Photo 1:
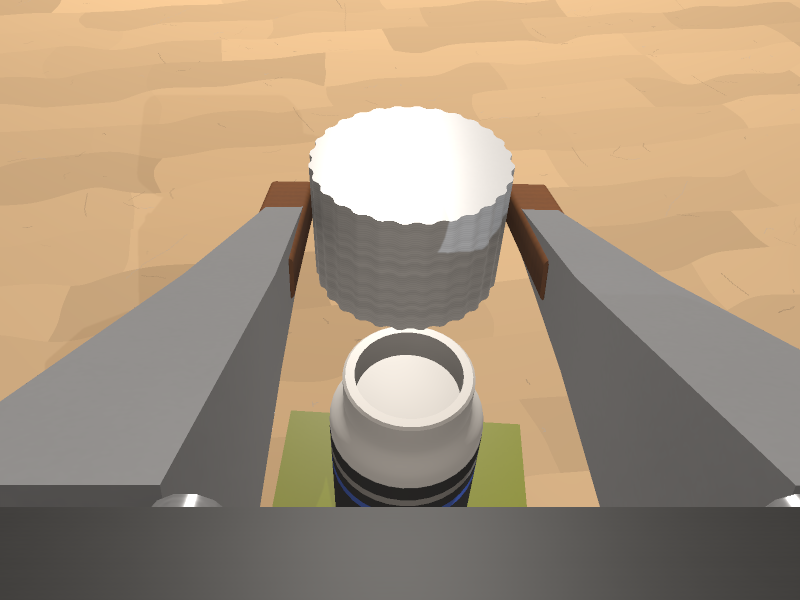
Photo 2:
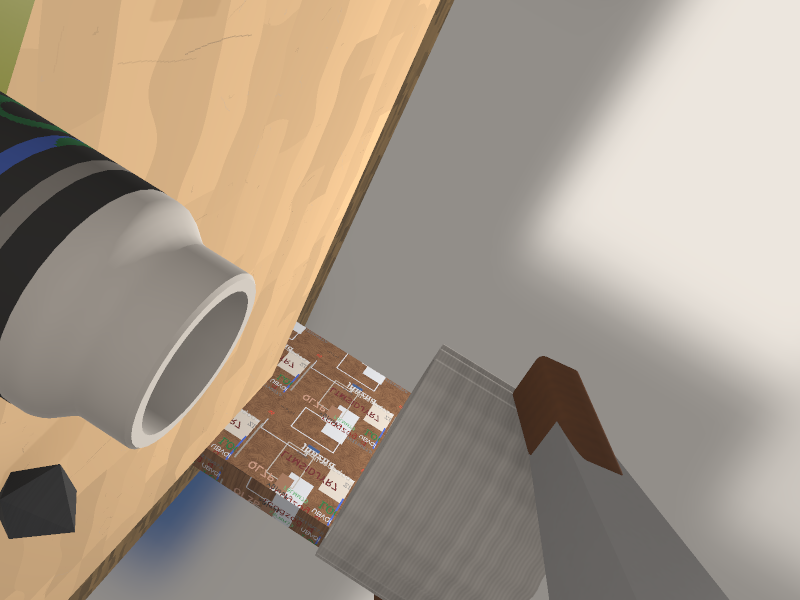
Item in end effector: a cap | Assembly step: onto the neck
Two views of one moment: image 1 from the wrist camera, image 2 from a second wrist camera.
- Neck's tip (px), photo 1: (409, 373)
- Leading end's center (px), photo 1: (406, 263)
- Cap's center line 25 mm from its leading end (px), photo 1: (411, 168)
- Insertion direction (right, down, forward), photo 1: [-0.02, 0.70, 0.71]
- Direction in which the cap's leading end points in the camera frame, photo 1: [-0.02, 0.70, 0.71]
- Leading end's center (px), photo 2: (381, 445)
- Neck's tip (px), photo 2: (198, 362)
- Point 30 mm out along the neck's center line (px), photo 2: (355, 462)
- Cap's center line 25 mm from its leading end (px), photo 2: (512, 529)
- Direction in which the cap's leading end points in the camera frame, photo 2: [-0.85, -0.52, 0.08]
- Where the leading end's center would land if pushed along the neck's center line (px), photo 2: (218, 342)
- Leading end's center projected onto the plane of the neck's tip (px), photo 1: (401, 357)

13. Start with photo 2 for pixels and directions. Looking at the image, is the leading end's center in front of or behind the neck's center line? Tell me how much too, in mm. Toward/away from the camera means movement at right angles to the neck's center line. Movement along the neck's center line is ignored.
Behind, 3.1 mm
